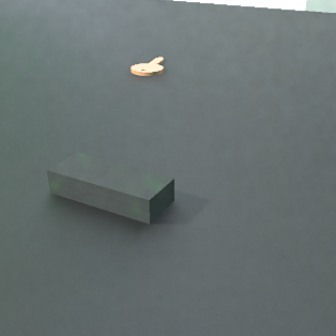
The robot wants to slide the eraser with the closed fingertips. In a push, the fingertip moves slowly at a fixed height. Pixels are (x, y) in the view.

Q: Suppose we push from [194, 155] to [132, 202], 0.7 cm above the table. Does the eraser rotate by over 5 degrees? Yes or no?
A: Yes
